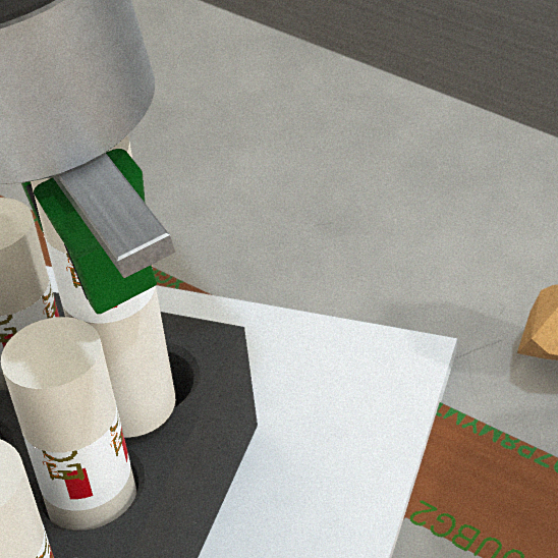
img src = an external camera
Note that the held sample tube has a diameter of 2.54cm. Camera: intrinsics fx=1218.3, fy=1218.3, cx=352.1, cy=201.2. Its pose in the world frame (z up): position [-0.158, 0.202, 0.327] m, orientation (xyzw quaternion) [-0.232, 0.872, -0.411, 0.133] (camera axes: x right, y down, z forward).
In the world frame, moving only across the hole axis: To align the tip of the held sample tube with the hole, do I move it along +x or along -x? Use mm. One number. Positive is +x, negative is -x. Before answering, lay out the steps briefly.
Move right ≈ 6.0 mm, along [-0.67, -0.74, 0.00]
Move farther from the camera ≈ 13.5 mm, along [0.74, -0.67, 0.00]
x: 6.0 × -0.67 + 13.5 × 0.74 = 6.0 mm
Answer: +6.0

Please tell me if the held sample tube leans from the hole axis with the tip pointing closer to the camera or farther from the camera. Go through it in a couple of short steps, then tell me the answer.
If it were straight, the held sample tube would be seen about 43° from end-on
It's seen about 41° from end-on
Its tail end leans 43 - 41 = 2° closer to the camera, so its tip points farther from the camera
Answer: farther

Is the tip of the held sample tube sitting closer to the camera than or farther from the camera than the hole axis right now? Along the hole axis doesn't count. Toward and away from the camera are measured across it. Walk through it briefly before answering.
Tip at x=133, y=405, hole at x=147, y=378
Gap along the axis ≈ 4.2 mm
Pushed straight in, it lands at x=135, y=414
Its miss has a component of 32.5 px closer to the camera
Scale that way ≈ 2.4 px/mm
Offset = 32.5 / 2.4 = 13.5 mm
Answer: closer

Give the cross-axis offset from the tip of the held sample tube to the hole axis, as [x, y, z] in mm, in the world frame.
[6.0, -13.5, 0.0]

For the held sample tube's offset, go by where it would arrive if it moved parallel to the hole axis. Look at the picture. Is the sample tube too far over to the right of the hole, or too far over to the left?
left

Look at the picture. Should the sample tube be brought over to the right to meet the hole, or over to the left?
right

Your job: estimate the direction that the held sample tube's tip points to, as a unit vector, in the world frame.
[0.03, -0.02, -1.00]

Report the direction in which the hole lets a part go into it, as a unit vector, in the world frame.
[0.00, 0.00, -1.00]

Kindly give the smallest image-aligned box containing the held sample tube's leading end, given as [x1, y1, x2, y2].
[94, 376, 171, 435]

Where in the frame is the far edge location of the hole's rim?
x=140, y=347

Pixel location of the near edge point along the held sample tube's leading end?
x=139, y=434

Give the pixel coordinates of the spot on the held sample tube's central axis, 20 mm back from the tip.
x=123, y=360

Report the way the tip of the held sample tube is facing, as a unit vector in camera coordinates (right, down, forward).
[0.02, 0.76, 0.65]

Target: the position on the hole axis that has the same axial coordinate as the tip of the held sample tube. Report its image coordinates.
x=145, y=368

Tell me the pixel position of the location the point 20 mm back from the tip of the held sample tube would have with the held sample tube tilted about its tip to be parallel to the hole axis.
x=122, y=358
